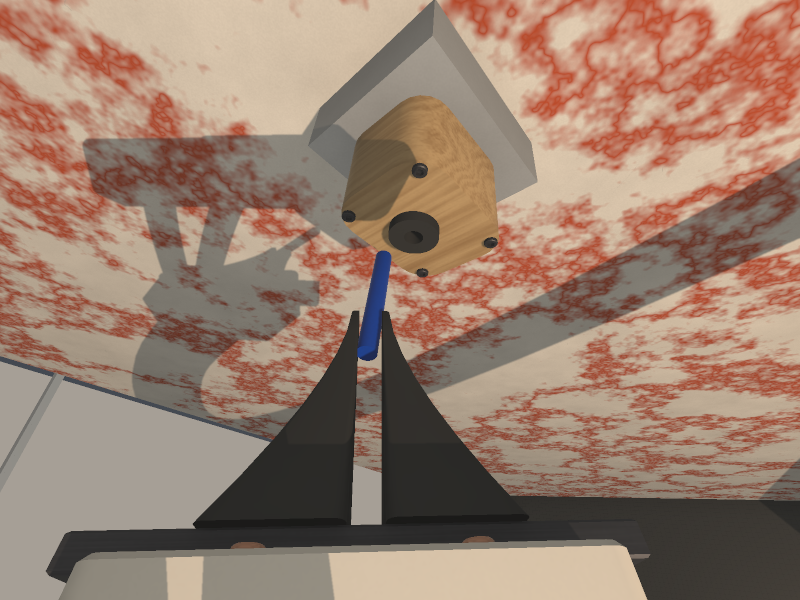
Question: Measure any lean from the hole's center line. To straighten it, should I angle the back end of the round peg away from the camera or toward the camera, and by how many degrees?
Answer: Away from the camera, 19.1 degrees
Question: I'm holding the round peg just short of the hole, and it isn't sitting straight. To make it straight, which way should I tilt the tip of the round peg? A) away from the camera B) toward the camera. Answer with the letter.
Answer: B
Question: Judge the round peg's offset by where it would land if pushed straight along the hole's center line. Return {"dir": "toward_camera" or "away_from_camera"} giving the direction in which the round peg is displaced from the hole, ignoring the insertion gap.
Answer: {"dir": "away_from_camera"}
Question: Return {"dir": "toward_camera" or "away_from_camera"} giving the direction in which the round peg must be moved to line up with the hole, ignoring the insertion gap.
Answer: {"dir": "toward_camera"}
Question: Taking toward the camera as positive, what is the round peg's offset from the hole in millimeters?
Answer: -6.2 mm
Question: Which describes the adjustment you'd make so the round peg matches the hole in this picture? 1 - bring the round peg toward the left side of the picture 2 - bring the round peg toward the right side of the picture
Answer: 2
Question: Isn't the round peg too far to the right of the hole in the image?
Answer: No
